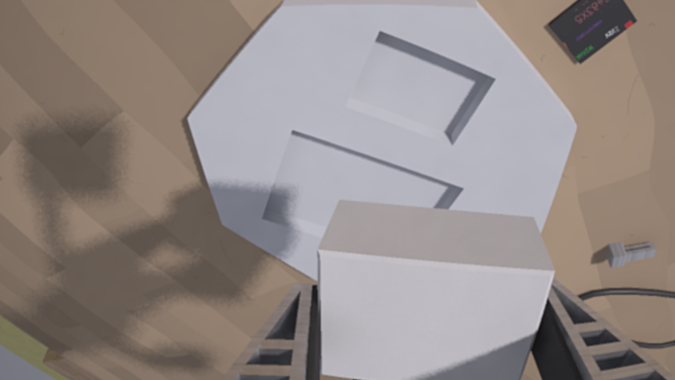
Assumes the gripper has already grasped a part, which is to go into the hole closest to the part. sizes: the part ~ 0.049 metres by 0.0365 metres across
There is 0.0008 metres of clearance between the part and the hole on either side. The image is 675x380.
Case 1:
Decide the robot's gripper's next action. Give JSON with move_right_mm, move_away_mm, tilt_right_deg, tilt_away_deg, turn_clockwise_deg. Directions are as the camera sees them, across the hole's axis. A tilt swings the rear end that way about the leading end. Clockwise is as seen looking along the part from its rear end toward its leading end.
{"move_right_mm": -0.8, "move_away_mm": 1.5, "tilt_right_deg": 2, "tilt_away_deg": 21, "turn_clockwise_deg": 21}

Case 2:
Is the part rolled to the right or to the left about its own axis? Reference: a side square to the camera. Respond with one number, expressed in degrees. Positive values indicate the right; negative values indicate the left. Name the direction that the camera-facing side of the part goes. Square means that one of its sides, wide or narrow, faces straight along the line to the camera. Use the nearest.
5
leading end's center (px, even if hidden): [430, 268]
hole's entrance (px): [419, 92]
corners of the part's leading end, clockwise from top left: [343, 201], [529, 218], [504, 325], [341, 310]
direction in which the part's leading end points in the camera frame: [0.15, -0.40, 0.90]
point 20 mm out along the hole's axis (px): [421, 120]

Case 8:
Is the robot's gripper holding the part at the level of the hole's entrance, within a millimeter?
no
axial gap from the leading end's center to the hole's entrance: 89 mm
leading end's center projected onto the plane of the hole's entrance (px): [421, 89]
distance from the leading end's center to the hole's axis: 2 mm
